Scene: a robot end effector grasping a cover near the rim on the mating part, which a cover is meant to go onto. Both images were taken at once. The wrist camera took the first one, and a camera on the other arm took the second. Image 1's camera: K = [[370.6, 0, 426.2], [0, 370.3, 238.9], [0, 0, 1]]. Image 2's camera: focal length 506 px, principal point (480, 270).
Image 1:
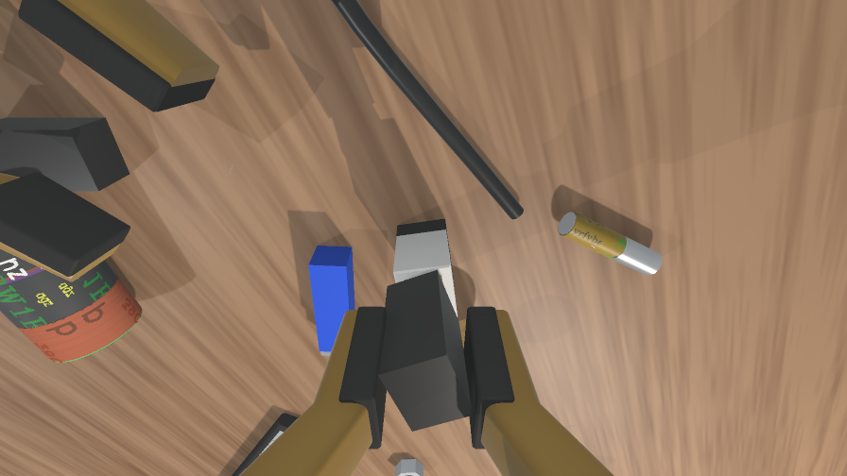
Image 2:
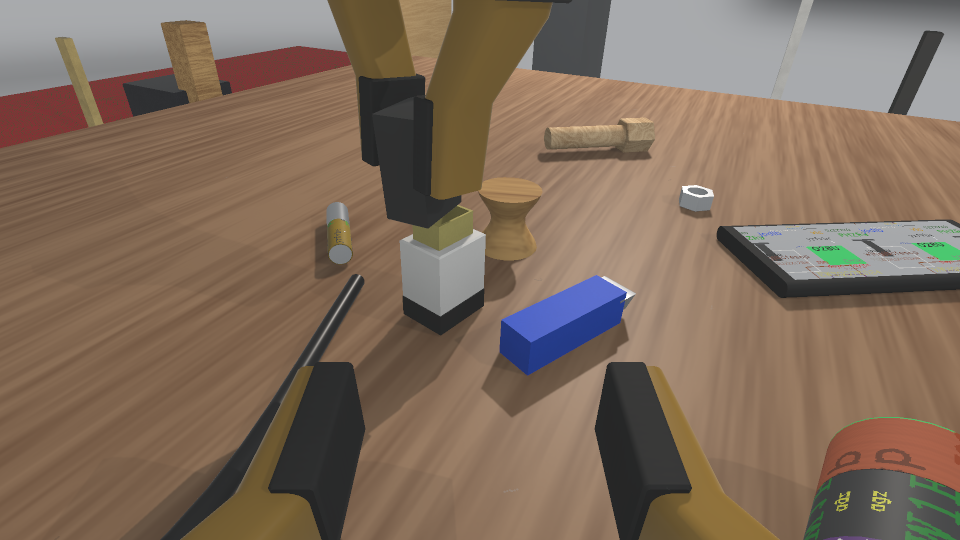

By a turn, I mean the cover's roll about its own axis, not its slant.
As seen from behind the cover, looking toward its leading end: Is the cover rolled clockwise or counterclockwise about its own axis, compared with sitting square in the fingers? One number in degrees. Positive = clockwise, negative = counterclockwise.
-20
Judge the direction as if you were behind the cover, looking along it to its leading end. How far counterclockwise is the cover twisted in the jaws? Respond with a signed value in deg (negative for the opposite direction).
20
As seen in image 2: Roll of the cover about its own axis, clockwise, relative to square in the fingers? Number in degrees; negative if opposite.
-20
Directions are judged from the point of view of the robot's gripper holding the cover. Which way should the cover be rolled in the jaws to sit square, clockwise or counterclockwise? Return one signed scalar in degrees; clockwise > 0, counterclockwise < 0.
20
